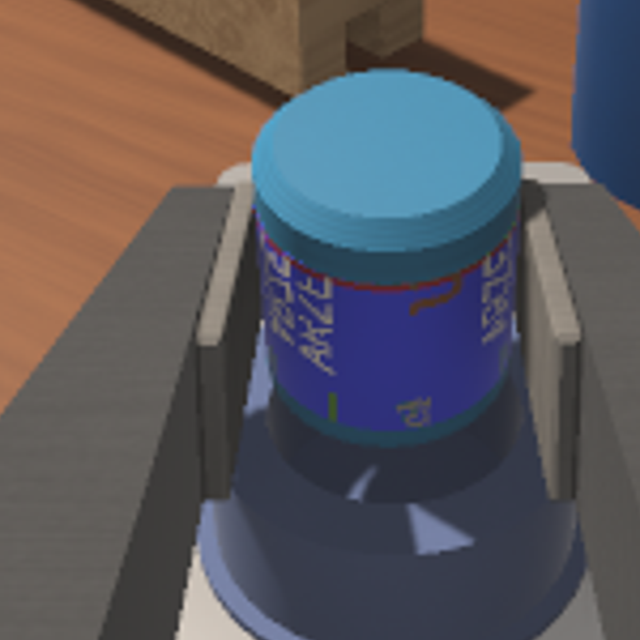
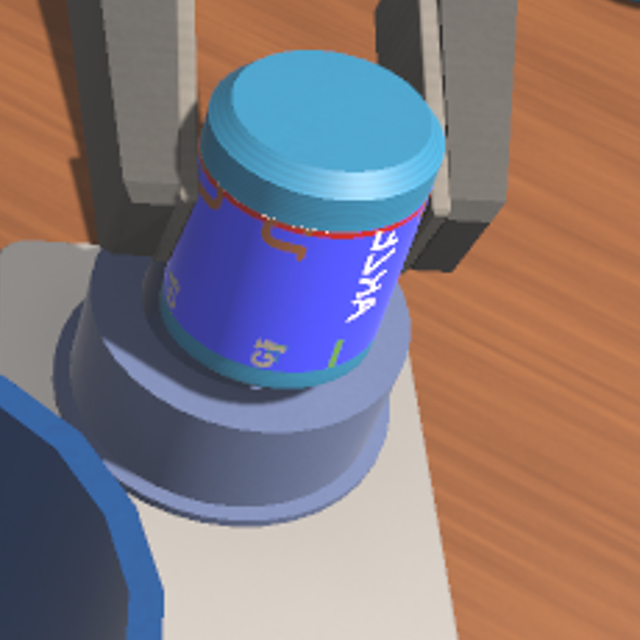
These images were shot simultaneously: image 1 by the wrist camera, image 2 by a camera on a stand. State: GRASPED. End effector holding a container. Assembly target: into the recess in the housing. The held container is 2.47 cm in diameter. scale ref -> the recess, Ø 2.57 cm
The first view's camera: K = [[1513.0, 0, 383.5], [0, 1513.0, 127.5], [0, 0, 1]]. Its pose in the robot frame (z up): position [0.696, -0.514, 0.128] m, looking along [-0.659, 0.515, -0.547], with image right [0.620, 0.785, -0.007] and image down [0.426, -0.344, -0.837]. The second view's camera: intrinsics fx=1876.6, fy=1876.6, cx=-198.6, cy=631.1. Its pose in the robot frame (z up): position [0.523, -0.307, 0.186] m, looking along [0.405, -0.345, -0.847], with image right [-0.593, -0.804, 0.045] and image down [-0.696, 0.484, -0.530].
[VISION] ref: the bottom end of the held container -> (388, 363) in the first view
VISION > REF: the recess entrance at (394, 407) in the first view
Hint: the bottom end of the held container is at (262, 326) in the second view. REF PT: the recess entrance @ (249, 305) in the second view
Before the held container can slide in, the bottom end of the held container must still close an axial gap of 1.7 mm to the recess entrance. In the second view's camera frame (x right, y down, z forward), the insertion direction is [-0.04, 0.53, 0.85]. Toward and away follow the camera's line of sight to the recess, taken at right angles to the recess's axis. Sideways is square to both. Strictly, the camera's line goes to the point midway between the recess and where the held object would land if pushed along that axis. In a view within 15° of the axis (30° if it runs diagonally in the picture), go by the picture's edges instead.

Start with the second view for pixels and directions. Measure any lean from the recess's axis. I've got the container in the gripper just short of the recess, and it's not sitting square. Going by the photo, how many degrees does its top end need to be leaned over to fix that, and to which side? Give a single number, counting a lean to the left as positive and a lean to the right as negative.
-2°
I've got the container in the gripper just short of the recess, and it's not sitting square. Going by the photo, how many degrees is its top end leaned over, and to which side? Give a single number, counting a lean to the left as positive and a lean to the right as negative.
2°
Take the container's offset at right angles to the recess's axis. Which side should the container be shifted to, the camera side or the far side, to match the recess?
The far side, 4.2 mm.
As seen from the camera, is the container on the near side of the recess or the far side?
near
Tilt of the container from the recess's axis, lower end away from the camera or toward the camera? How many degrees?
toward, 6 degrees
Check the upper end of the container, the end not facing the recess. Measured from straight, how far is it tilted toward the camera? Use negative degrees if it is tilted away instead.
-6°
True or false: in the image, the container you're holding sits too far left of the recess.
False
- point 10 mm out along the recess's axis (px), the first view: (393, 332)
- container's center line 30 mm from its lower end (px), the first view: (387, 140)
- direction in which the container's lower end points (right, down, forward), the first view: [0.01, 0.77, 0.64]
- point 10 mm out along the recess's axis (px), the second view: (271, 245)
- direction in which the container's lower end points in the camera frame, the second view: [-0.05, 0.62, 0.78]
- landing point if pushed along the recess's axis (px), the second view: (258, 335)
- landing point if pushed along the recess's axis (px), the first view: (388, 376)
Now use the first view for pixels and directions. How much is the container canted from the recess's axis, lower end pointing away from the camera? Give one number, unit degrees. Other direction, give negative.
6
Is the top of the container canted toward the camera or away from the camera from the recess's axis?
toward
